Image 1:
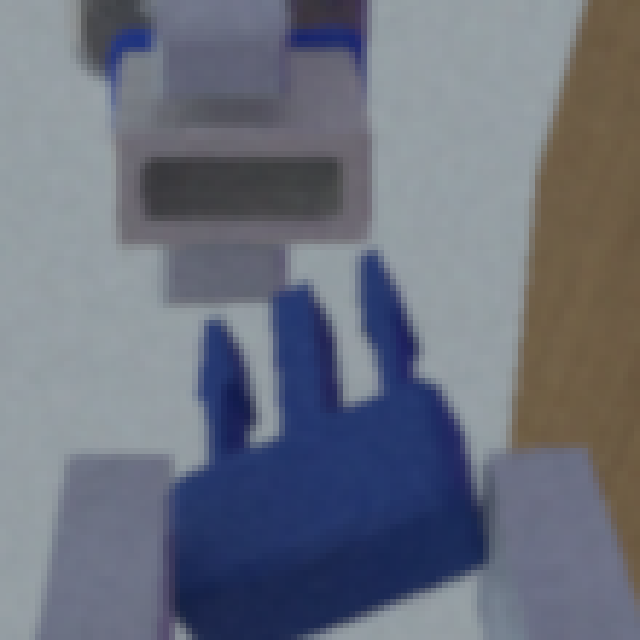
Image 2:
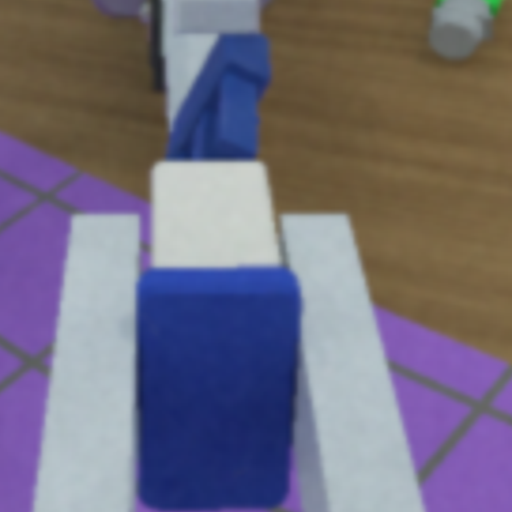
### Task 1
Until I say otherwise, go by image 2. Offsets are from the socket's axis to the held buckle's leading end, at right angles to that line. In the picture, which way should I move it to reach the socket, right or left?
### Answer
left
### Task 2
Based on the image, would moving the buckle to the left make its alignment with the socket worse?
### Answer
No
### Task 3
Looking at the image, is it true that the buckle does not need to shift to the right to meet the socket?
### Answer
Yes
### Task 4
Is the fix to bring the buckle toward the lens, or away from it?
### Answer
Toward the lens, 5.0 mm.
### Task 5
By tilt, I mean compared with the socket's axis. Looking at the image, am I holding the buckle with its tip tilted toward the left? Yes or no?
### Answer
Yes
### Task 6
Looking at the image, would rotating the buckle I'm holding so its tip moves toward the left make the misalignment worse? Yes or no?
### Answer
Yes
